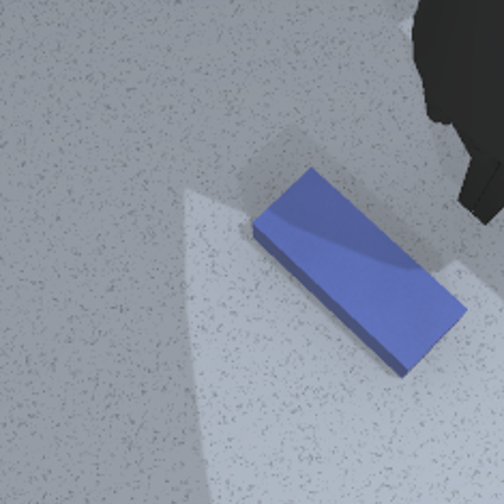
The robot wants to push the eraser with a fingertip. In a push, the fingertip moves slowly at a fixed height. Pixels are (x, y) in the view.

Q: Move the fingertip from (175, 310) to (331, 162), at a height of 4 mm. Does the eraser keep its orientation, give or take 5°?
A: No.
